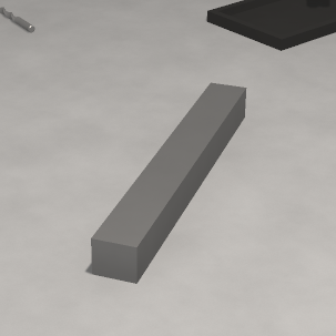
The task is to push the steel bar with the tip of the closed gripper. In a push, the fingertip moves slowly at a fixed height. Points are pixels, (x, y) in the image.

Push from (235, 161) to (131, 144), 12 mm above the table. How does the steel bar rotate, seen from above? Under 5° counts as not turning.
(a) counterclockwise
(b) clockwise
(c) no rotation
a

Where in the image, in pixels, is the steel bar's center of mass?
(178, 169)

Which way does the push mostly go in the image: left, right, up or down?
left
